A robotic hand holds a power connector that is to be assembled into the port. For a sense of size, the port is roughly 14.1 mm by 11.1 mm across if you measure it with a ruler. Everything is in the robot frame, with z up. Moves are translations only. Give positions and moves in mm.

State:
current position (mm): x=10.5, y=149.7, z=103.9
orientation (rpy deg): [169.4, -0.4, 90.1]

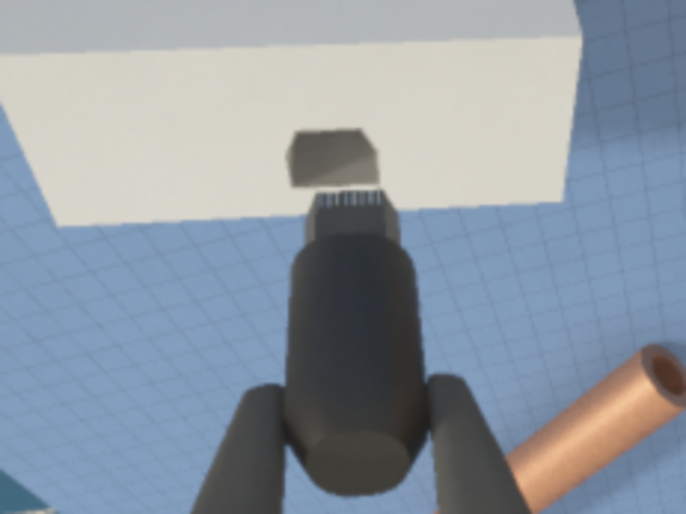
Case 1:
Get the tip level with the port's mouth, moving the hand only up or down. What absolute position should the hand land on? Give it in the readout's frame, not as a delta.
x=10.5, y=149.7, z=82.0
